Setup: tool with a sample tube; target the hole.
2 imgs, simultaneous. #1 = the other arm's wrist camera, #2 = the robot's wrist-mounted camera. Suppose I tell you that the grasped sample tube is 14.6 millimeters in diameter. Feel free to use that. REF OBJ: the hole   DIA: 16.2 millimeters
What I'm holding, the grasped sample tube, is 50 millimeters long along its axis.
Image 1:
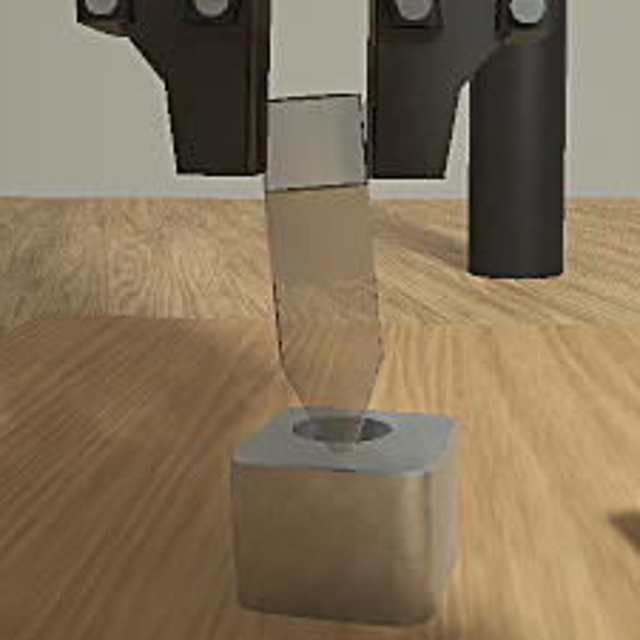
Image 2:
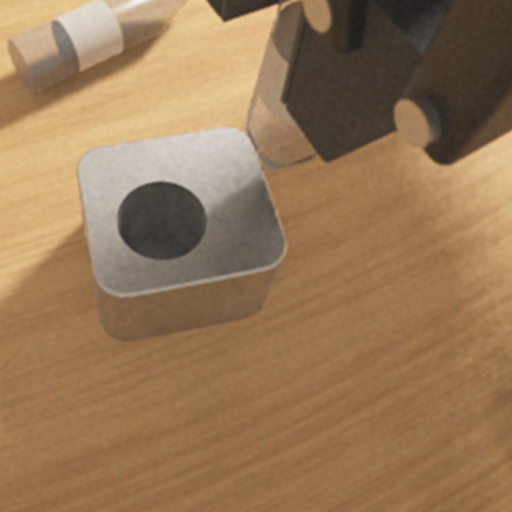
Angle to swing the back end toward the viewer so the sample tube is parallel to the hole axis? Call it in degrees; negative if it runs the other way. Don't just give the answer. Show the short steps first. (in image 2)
If it were straight, the sample tube would be seen about 35° from end-on
It's seen about 30° from end-on
Its back end leans 35 - 30 = 5° toward the viewer, so its tip points away from the viewer
Answer: -5
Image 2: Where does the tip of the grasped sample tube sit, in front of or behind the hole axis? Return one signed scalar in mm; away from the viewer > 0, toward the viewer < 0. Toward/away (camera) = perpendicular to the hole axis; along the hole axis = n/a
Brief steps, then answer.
Image 2: tip at [272, 162], hole at [161, 219]
Image 1: tip at [341, 449], hole at [341, 428]
Let g be the gap along the axis, d the offset away from image 2's camera, and s the offset to the right in image 2
s ≈ 17.9 mm
In image 2 it looks 11.7 mm out along the axis: 0.48 g + 0.87 d - 0.13 s = 11.7
In image 1 it looks -3.0 mm out along the axis: 0.96 g - 0.17 d - 0.21 s = -3.0
Solving: g = 3.3 mm, d = 14.3 mm
Answer: 14.3
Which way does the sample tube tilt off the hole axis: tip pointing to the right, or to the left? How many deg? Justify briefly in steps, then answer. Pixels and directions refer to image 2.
Tip at [272, 162]
10 mm back along its center line: [283, 135]
If it were straight, that would be at [281, 130]
The difference has a component of 2.5 px to the right
At about 5.72 px/mm, that's 2.5 / 5.72 = 0.4 mm
Its back end leans asin(0.4 / 10) = 2° that way, so its tip points to the left
Answer: 2° left
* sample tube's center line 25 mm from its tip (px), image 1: [323, 277]
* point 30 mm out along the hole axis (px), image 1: [341, 246]
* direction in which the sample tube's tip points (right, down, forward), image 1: [0.08, 1.00, 0.01]
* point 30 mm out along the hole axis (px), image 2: [168, 120]
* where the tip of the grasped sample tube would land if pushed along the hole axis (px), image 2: [270, 171]
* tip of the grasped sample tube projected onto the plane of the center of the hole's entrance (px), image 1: [342, 471]
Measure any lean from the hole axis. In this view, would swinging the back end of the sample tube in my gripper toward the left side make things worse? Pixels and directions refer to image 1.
Yes
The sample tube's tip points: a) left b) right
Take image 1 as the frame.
b
